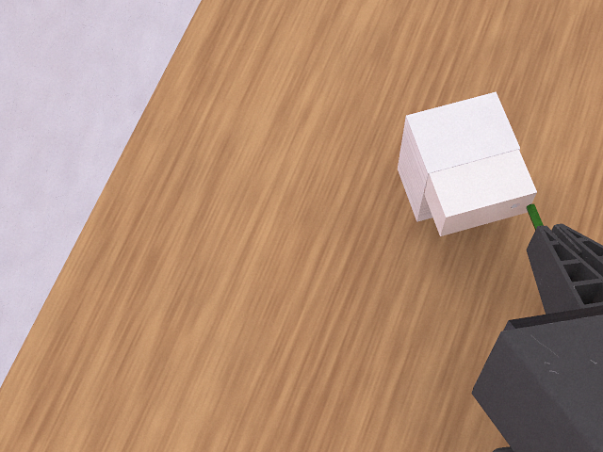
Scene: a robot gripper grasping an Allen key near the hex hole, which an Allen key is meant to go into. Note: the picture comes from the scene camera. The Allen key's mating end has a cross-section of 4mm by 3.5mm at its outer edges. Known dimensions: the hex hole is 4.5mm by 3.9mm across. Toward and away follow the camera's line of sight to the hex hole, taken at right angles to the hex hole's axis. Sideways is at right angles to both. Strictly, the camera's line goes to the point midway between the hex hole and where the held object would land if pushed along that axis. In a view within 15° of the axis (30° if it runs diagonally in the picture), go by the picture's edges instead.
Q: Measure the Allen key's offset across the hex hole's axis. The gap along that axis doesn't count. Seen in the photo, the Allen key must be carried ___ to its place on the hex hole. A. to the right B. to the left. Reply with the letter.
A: B
